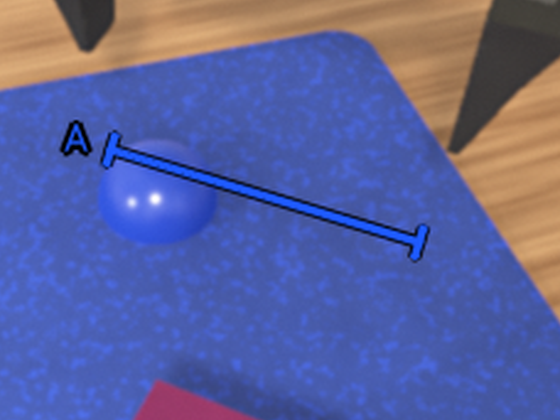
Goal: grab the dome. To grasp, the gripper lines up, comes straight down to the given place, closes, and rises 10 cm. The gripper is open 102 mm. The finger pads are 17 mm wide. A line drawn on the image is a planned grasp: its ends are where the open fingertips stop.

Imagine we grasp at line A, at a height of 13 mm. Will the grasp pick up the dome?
No.
